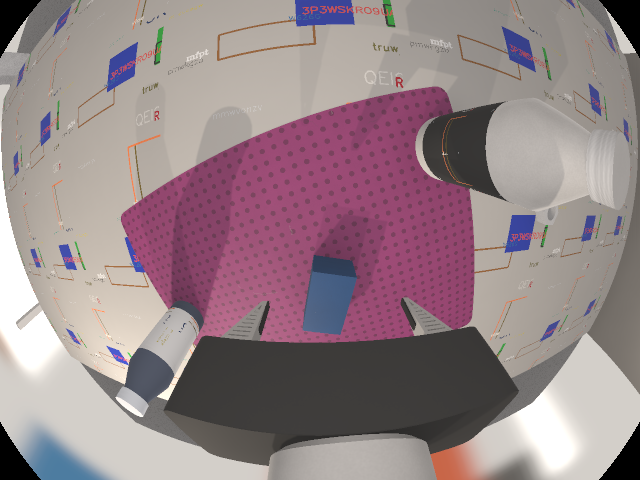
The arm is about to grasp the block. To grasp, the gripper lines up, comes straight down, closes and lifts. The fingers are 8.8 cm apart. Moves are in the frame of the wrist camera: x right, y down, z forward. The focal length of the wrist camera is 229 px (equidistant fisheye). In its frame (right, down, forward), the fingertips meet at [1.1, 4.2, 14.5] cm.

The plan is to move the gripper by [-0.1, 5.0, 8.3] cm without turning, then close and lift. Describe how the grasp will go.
The fingers miss it, and close on air.

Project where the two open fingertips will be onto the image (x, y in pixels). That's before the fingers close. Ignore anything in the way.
[287, 327] and [370, 326]

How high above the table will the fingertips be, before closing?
1.4 cm

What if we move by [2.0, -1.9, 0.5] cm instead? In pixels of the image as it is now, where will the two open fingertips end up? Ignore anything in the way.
[299, 274] and [424, 270]

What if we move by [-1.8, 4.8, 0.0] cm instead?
[249, 364] and [371, 364]

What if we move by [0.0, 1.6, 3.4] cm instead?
[279, 311] and [386, 308]

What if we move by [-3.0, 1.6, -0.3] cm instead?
[228, 325] and [358, 327]

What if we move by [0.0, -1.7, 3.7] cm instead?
[278, 271] and [386, 269]

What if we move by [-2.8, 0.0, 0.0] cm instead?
[230, 301] and [360, 302]

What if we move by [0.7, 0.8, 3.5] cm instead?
[288, 301] and [394, 298]

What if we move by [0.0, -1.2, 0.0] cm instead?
[268, 286] and [401, 283]
